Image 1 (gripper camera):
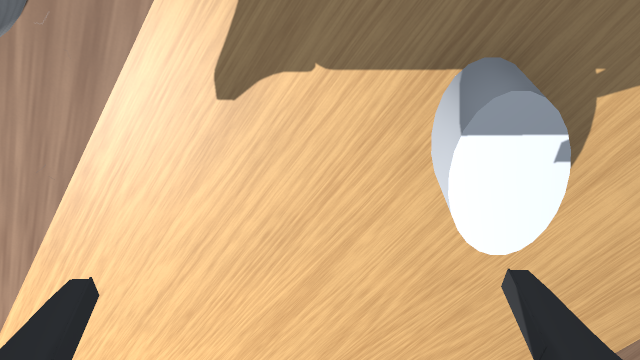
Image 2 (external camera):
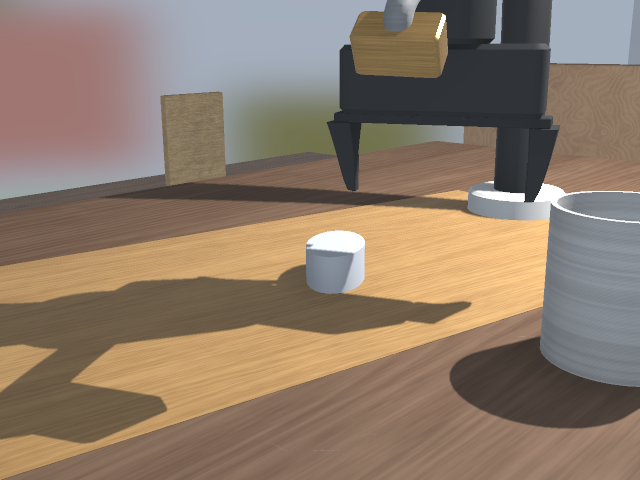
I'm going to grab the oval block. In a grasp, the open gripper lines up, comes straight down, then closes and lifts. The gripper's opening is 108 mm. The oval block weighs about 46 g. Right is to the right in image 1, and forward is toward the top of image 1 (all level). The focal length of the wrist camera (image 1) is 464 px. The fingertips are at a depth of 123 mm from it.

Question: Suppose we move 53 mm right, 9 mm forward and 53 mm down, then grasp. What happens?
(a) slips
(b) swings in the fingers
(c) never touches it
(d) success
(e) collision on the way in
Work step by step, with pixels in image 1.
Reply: Open fingertips: [298, 141] and [604, 138]
Their height above the table: 8 mm
Way in: clear.
The fingers overlap it by 17 mm from their tips.
Width at the pads: 39 mm
Once gripped, the pads press on it about 5° from head-on.
Weight: about 46 g
Center of mass: [495, 162], 7 mm horizontally from the middle of where it's gripped
The pads can hold that.
Answer: d

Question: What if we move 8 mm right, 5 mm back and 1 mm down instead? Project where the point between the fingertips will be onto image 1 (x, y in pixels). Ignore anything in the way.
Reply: [332, 291]

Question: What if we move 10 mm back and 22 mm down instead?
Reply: [303, 248]
